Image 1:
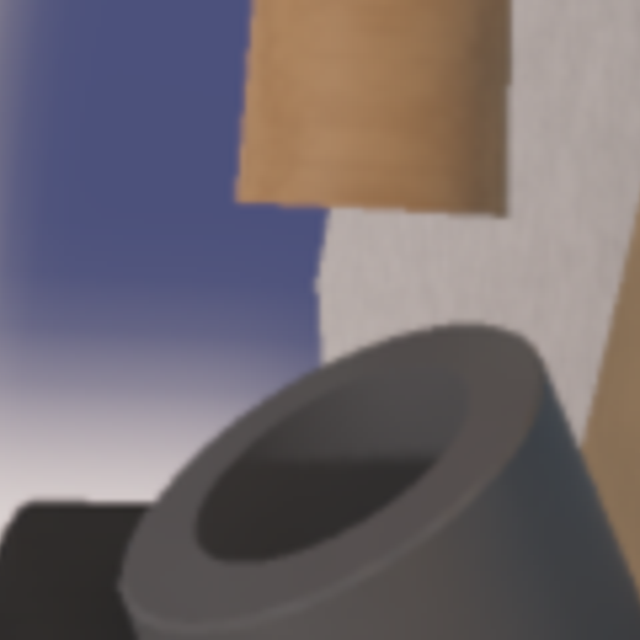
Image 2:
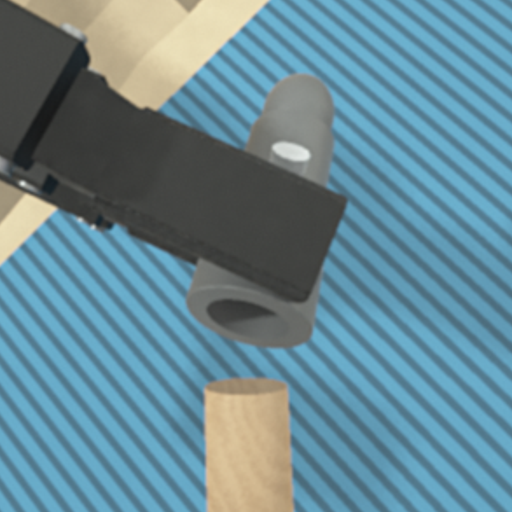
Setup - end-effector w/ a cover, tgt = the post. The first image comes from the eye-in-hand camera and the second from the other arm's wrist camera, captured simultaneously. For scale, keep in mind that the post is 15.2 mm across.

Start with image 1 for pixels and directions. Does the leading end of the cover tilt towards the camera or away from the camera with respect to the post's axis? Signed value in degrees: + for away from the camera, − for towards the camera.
-19
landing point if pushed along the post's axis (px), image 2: (249, 387)
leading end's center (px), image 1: (333, 457)
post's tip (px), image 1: (372, 209)
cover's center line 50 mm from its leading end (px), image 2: (294, 128)
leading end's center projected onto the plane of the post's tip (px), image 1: (347, 208)
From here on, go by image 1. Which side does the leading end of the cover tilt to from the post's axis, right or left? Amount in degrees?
left, 26 degrees
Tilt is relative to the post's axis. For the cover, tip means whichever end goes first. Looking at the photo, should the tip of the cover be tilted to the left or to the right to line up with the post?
To the right.
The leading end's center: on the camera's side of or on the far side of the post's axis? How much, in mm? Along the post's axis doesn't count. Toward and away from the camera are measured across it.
far side, 0.5 mm
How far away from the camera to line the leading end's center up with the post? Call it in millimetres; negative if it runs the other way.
-0.5
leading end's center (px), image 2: (247, 320)
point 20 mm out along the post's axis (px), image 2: (242, 274)
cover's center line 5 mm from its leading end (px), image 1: (371, 552)
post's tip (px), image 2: (246, 385)
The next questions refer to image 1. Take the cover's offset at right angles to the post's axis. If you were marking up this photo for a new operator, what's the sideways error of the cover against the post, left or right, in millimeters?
Left, 1.4 mm
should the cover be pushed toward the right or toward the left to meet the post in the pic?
toward the right
